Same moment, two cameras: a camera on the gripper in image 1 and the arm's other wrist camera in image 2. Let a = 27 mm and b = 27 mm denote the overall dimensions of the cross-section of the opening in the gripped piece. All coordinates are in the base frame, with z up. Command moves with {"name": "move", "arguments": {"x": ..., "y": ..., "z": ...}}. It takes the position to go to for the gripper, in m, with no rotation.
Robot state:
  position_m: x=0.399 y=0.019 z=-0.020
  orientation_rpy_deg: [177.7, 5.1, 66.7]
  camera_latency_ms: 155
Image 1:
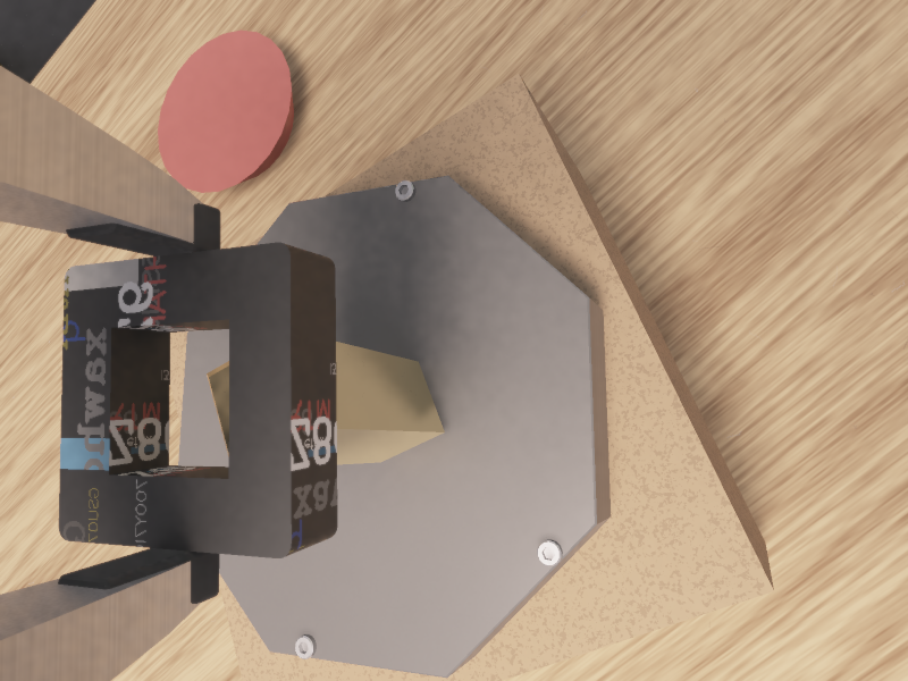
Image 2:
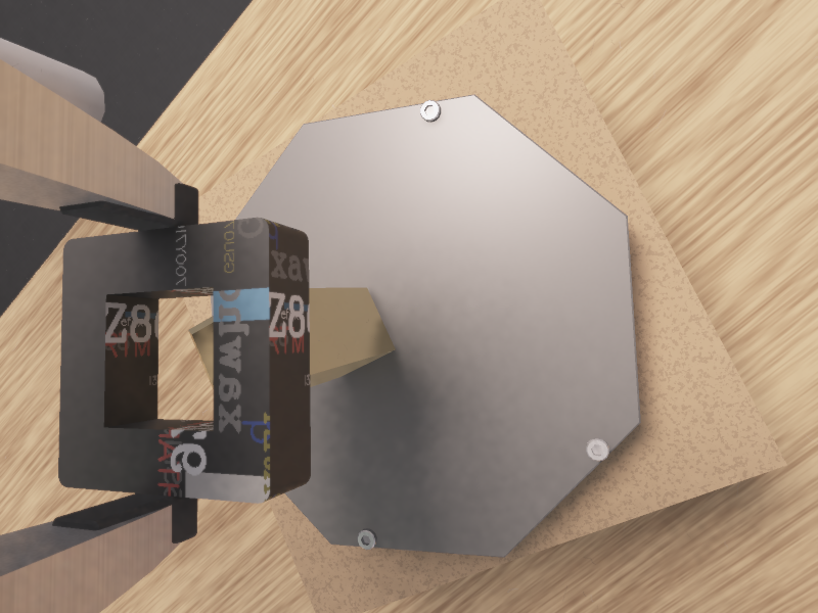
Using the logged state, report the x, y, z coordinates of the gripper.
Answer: x=0.399 y=0.019 z=-0.020

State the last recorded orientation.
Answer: [177.7, 5.1, 66.7]

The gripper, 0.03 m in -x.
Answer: {"name": "move", "arguments": {"x": 0.369, "y": 0.019, "z": -0.020}}
